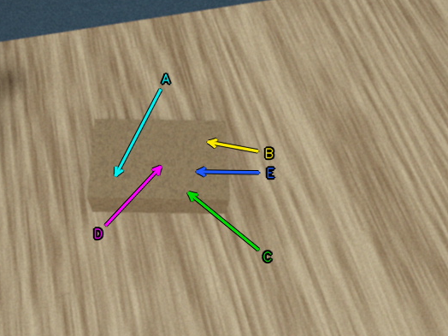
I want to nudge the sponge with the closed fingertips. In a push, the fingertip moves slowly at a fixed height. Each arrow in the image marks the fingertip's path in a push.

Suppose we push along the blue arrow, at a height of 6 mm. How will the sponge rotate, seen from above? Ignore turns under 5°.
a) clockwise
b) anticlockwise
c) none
c
